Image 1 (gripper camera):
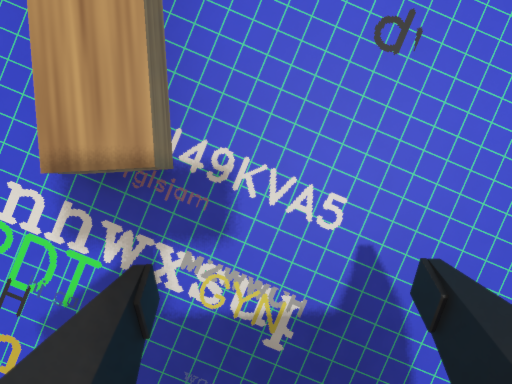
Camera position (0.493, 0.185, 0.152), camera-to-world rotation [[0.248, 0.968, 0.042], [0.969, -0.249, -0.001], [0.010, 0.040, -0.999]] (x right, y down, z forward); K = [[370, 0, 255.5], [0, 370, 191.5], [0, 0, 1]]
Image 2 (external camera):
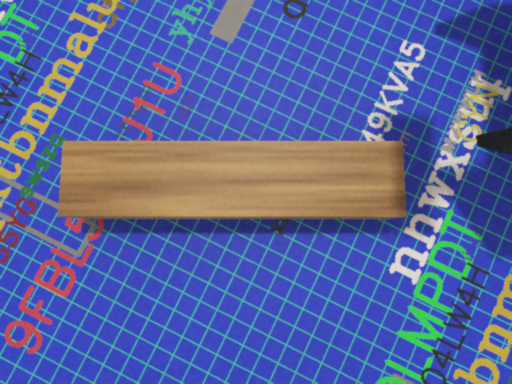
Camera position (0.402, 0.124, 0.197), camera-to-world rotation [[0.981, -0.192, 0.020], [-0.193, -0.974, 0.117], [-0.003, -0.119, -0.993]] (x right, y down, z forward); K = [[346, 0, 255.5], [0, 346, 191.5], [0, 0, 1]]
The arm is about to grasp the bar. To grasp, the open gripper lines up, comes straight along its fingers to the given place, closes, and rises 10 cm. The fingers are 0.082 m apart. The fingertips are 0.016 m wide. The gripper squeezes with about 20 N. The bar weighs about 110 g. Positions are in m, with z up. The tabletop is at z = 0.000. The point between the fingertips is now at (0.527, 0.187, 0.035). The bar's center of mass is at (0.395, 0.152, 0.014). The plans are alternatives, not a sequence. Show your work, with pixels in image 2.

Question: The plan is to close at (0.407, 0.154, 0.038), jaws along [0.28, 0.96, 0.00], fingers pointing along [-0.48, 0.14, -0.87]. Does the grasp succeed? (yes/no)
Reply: Open fingertips: (248, 255) and (264, 83)
Their height above the table: 0.038 m
Way in: clear.
Between the pads: nothing. They close 0.006 m short of it.
Answer: no

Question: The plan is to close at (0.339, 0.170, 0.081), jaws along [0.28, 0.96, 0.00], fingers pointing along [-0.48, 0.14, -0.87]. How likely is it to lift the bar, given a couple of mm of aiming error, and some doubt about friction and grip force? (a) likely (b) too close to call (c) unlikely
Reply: Open fingertips: (32, 256) and (71, 26)
Their height above the table: 0.081 m
Way in: clear.
Between the pads: nothing. They close 0.055 m short of it.
Answer: c

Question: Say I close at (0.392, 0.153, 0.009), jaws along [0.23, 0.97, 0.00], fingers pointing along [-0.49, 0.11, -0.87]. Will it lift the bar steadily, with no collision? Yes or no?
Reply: Open fingertips: (225, 259) and (232, 111)
Their height above the table: 0.009 m
Way in: clear.
The fingers overlap it by 0.027 m from their tips.
Width at the pads: 0.037 m
Once gripped, the pads press on it head-on.
Weight: about 110 g
Center of mass: (234, 182)
The pads can hold that.
Answer: Yes
